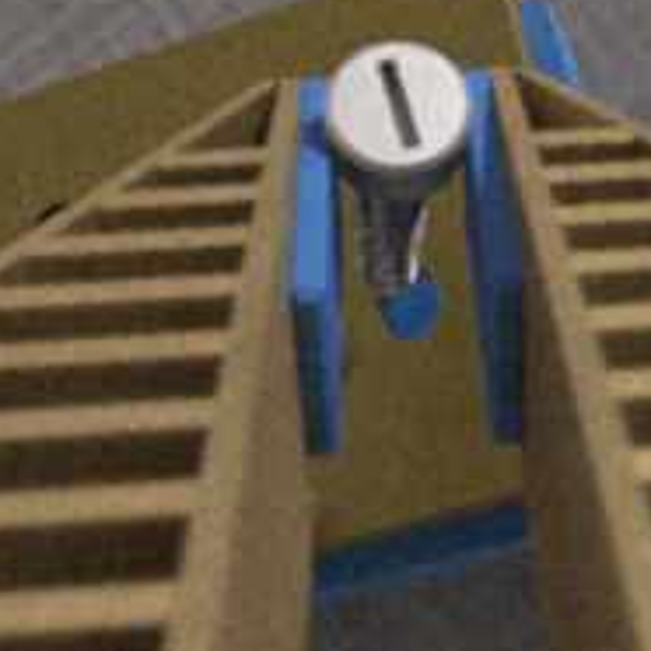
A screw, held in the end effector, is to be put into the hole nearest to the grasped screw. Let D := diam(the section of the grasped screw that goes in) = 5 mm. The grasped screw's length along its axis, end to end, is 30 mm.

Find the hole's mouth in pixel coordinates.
(406, 304)

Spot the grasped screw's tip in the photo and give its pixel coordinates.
(388, 267)

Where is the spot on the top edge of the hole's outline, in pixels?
(407, 267)

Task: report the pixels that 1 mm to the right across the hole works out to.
11.1

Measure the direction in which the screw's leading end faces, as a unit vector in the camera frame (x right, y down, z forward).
[-0.07, 0.48, 0.87]

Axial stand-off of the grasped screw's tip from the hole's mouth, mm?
5.8 mm

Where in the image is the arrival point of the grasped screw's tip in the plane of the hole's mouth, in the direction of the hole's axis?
(409, 282)

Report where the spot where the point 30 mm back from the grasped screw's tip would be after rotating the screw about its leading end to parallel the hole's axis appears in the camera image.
(239, 160)

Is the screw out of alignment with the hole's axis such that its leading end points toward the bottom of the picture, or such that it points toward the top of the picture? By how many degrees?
down, 6°

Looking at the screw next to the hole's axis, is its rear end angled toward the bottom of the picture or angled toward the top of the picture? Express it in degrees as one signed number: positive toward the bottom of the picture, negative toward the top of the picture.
-6

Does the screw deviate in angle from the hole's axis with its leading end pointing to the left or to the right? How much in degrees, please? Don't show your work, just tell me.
left, 19°

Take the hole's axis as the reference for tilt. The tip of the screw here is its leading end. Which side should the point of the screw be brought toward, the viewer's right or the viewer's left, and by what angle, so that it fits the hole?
The viewer's right, 19°

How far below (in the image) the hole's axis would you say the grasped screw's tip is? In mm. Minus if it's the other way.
-1.9

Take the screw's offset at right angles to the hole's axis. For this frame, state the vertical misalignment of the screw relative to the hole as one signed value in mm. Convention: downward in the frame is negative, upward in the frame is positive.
+1.9 mm
